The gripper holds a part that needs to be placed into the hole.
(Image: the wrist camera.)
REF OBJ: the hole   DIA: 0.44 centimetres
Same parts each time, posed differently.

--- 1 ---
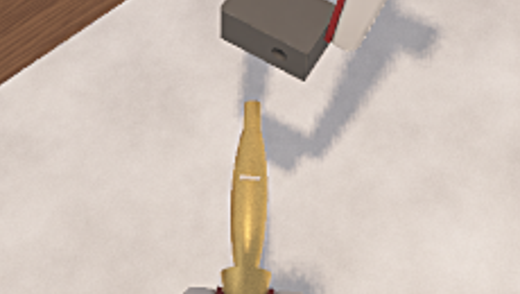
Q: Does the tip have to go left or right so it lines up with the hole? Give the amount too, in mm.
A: Left, 1.6 mm
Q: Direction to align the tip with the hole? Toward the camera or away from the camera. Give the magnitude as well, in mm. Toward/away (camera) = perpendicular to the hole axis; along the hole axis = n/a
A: Toward, 3.9 mm
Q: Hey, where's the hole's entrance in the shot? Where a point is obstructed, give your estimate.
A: [279, 54]
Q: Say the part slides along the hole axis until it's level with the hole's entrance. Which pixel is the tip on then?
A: [280, 64]
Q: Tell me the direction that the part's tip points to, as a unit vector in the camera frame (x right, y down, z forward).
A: [0.03, -0.85, 0.53]

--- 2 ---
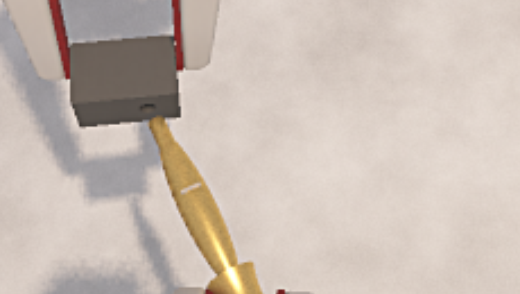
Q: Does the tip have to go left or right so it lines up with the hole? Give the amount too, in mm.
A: Left, 1.6 mm
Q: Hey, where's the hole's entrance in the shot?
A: [148, 108]
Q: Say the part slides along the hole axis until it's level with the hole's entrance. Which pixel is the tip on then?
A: [155, 107]
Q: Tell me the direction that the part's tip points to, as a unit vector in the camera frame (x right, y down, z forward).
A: [-0.45, -0.76, 0.47]

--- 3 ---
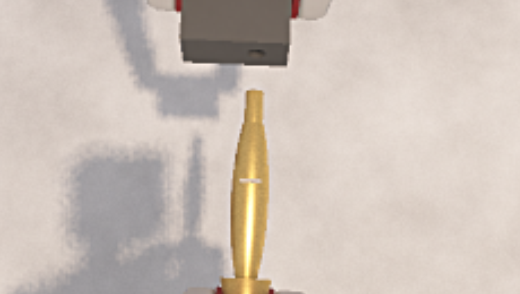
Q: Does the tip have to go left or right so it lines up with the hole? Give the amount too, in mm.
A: 0.0 mm
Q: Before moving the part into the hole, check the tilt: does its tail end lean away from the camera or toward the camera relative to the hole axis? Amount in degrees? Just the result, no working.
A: Away, 9°
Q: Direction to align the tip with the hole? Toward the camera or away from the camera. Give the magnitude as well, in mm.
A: Toward, 1.6 mm
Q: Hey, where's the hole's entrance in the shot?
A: [256, 53]
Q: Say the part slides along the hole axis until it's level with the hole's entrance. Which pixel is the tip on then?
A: [256, 56]
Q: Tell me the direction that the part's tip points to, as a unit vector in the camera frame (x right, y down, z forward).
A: [0.05, -0.95, 0.30]

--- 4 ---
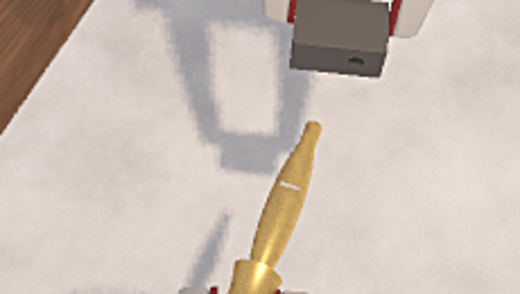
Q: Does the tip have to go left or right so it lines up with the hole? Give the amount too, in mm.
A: Right, 9.2 mm
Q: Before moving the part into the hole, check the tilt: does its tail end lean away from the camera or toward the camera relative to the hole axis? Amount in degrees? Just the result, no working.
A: Toward, 7°
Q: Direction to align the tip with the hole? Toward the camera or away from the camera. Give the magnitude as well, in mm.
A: Away, 4.1 mm
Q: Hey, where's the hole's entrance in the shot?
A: [355, 62]
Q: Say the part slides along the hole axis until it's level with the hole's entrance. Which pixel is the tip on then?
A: [320, 51]
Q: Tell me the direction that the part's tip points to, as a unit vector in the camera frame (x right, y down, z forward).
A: [0.34, -0.71, 0.61]

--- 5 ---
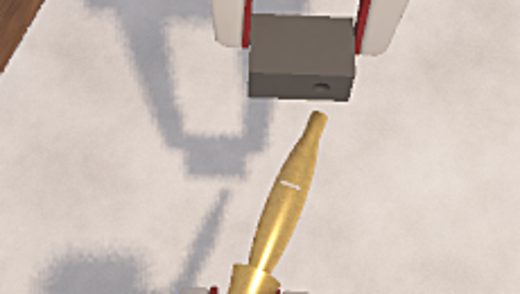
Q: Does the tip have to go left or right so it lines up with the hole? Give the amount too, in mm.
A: Right, 0.4 mm
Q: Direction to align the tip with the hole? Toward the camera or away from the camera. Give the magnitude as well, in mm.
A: Toward, 3.5 mm
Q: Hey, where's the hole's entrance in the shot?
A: [321, 87]
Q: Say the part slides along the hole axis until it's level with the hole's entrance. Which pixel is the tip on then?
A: [319, 94]
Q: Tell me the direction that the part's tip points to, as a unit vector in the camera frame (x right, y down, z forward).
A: [0.37, -0.79, 0.48]

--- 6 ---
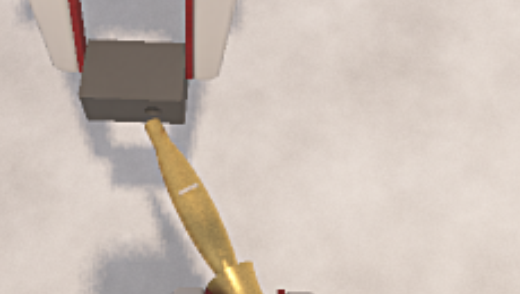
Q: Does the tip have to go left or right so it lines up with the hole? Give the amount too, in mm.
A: Left, 0.1 mm
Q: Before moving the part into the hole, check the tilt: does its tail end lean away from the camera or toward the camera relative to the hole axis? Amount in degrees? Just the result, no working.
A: Toward, 6°
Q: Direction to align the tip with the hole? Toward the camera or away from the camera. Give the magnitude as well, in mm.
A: Away, 4.5 mm
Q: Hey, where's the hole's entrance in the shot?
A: [153, 111]
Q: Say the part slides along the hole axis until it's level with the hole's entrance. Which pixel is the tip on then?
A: [154, 103]
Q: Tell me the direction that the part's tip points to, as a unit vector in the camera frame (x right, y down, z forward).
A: [-0.47, -0.75, 0.47]

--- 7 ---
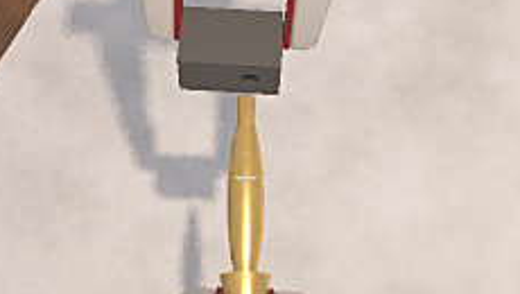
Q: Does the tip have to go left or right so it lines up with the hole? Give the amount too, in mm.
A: Right, 0.5 mm
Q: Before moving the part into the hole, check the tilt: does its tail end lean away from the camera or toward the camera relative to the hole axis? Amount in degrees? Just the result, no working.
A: Away, 9°
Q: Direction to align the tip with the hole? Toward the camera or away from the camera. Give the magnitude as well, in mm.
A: Away, 2.0 mm
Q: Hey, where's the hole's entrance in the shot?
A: [249, 79]
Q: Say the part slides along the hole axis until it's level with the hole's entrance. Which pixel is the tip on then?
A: [247, 74]
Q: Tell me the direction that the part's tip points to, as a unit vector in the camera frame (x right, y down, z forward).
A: [0.00, -0.90, 0.44]

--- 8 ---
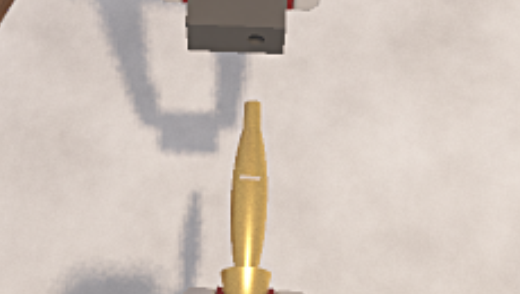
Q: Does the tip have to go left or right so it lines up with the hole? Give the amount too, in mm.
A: 0.0 mm
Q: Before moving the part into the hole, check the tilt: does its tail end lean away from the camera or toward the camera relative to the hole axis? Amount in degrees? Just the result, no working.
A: 0°
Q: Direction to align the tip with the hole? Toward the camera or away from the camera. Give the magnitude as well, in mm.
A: 0.0 mm
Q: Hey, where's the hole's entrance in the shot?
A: [255, 39]
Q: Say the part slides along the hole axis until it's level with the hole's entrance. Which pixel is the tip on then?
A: [255, 39]
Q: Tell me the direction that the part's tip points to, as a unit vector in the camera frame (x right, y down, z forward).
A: [0.03, -0.85, 0.53]
